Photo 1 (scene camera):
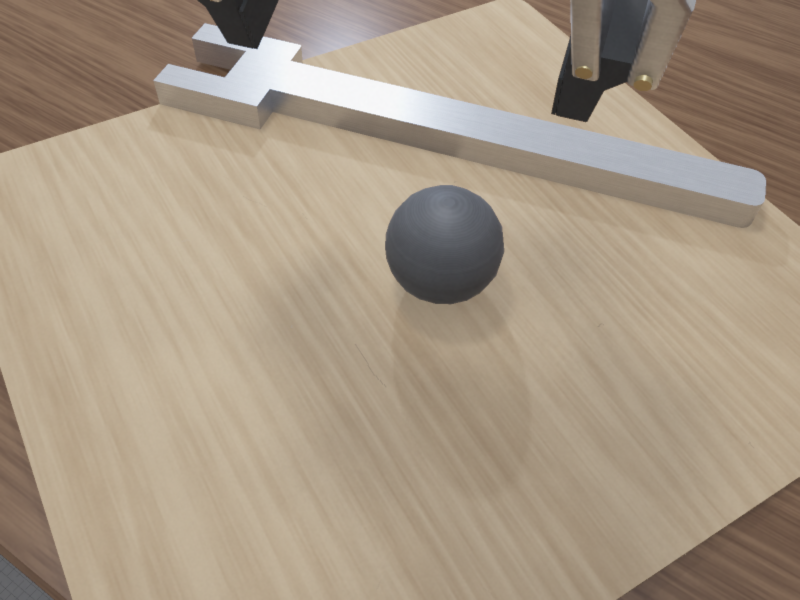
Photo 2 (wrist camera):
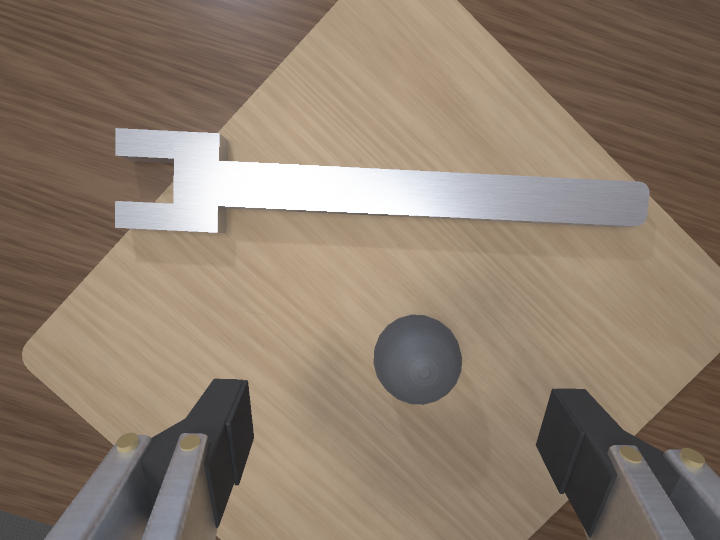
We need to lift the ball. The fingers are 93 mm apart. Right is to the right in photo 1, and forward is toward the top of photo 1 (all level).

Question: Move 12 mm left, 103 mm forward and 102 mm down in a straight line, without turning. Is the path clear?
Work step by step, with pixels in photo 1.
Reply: Path of the gripper's tip: (410, 49) to (376, 105)
Height above the table: 100 mm to -1 mm
After 119 mm, a finger hits the wrench at (265, 95).
Answer: No
